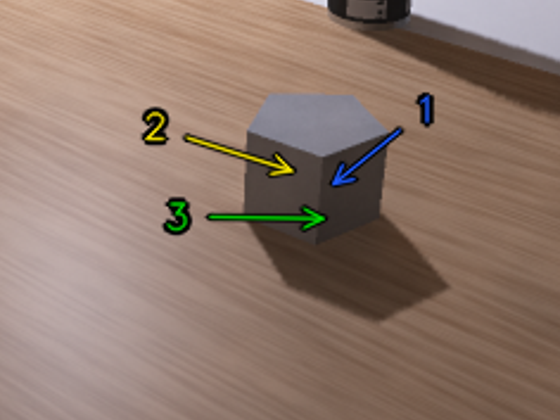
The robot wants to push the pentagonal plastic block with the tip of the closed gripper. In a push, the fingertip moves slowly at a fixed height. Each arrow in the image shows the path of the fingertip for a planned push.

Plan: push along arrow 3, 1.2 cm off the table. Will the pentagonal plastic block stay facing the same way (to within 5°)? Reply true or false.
false
